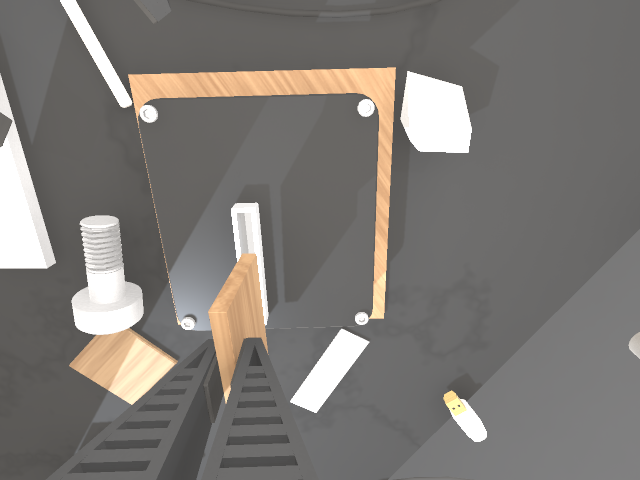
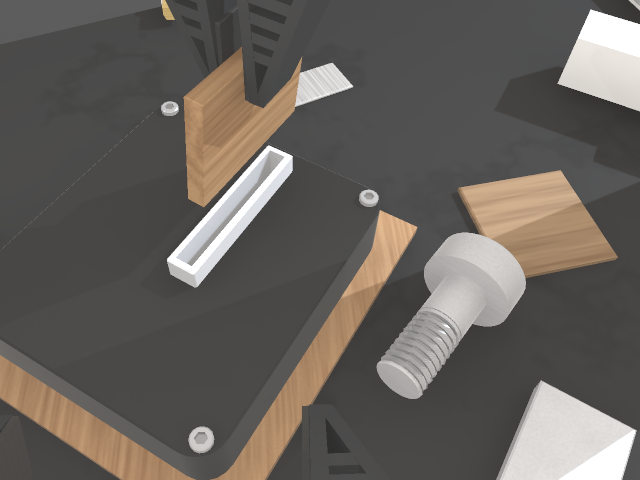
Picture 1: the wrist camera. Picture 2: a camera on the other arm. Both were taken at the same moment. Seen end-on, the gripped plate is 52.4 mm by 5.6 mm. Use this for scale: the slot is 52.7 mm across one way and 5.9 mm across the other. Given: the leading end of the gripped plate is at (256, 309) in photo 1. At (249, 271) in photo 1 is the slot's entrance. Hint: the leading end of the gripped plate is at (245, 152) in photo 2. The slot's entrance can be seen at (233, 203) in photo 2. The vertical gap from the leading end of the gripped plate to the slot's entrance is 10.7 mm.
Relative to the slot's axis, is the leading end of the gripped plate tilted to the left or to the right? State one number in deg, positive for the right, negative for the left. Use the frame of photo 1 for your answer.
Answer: 3
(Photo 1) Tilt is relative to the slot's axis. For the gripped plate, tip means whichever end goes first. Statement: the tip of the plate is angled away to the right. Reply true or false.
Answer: true
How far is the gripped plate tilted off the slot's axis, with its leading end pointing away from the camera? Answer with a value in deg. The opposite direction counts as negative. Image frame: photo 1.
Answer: -4
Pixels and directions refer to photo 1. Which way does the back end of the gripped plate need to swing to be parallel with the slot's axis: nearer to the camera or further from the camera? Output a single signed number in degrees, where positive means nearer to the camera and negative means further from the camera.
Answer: 4
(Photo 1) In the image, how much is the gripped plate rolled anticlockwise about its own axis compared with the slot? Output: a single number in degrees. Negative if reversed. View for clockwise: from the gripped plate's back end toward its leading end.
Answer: 0
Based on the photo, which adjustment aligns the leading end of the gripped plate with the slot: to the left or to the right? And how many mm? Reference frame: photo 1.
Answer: 7.7 mm left
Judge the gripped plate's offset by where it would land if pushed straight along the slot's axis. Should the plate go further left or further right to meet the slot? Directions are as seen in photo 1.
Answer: left
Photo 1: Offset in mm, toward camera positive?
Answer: -10.6 mm
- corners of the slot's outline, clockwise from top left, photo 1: (236, 213), (250, 212), (261, 322), (248, 322)
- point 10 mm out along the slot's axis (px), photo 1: (245, 281)
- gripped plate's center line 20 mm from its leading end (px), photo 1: (244, 340)
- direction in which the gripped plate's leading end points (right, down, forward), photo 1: [0.06, -0.41, 0.91]
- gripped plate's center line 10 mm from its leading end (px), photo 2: (246, 128)
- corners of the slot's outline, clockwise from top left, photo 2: (270, 150), (284, 156), (191, 266), (175, 257)
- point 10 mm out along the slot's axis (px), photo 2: (231, 182)
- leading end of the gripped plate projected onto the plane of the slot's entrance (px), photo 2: (246, 174)
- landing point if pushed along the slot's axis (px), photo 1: (260, 296)
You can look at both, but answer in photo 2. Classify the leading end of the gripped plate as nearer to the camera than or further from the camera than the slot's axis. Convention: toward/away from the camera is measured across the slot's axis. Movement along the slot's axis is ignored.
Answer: further
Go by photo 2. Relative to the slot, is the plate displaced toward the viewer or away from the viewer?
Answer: Away from the viewer
